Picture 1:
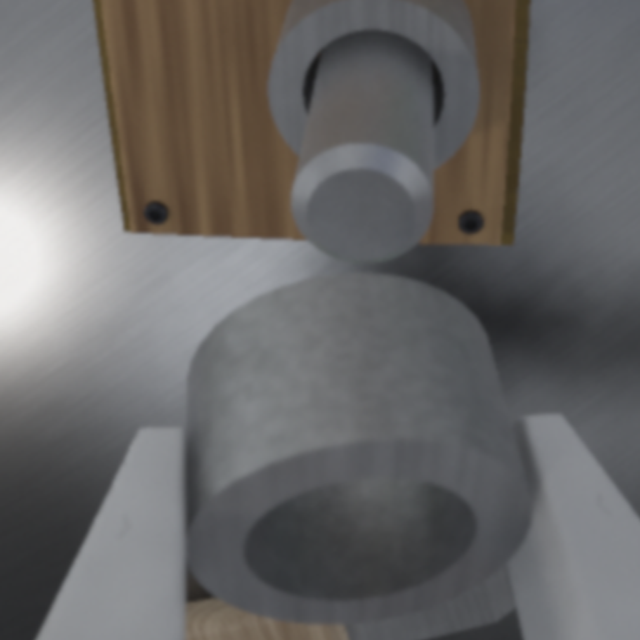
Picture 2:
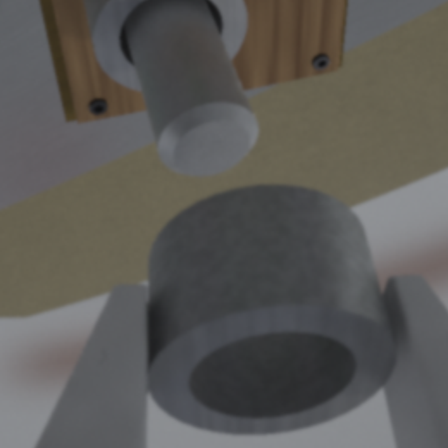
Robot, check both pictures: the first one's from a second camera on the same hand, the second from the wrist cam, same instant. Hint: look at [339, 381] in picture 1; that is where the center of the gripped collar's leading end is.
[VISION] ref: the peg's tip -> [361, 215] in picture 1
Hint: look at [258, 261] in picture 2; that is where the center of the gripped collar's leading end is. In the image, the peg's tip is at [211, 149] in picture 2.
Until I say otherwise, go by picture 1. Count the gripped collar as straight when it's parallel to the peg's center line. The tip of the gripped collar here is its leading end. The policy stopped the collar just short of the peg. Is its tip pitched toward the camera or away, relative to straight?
Its tip is pitched toward the camera.

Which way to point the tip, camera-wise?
Away from the camera.

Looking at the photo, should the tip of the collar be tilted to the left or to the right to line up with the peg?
To the right.

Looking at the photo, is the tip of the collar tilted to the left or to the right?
To the left.

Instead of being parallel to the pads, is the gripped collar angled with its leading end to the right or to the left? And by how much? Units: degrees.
0 degrees

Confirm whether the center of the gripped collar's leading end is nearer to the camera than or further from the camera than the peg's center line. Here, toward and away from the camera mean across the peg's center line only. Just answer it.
further

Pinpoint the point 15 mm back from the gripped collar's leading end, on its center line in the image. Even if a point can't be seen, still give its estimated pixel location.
[356, 508]

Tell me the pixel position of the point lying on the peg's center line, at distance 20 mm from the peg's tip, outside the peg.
[348, 327]

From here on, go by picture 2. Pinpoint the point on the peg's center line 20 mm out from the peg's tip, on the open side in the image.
[246, 249]

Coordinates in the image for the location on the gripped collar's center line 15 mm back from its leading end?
[270, 353]

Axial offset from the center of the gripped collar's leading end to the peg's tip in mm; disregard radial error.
24 mm

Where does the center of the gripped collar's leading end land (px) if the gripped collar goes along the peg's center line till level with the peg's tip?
[213, 134]

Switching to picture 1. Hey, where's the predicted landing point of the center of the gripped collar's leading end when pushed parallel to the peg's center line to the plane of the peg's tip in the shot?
[357, 239]
